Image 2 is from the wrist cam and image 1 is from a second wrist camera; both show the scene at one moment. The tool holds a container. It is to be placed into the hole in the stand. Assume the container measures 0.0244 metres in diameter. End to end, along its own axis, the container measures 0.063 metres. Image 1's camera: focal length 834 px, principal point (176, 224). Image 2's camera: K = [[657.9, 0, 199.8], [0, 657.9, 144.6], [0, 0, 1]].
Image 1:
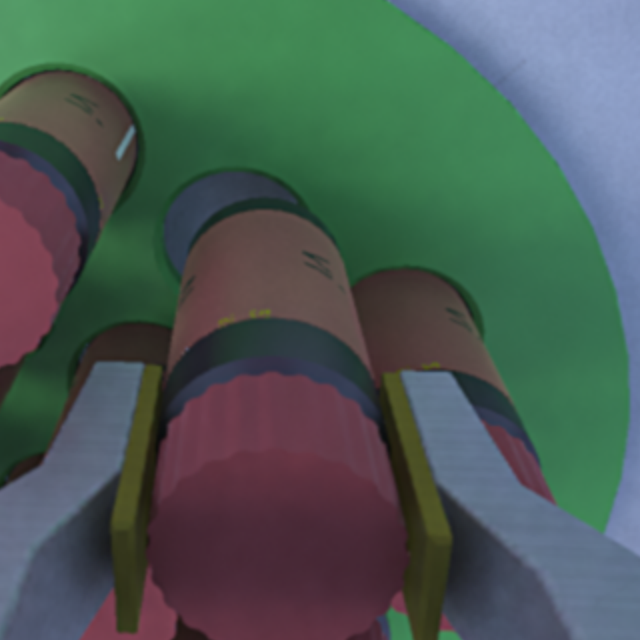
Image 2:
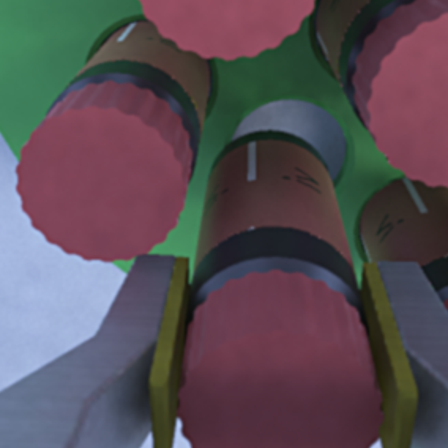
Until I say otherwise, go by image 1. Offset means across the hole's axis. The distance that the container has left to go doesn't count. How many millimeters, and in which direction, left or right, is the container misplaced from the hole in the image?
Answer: 4.7 mm, right
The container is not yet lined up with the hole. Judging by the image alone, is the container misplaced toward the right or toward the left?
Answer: Toward the right
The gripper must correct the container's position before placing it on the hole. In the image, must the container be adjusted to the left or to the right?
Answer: To the left
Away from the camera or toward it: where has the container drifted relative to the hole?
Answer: Toward it
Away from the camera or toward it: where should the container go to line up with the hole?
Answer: Away from it
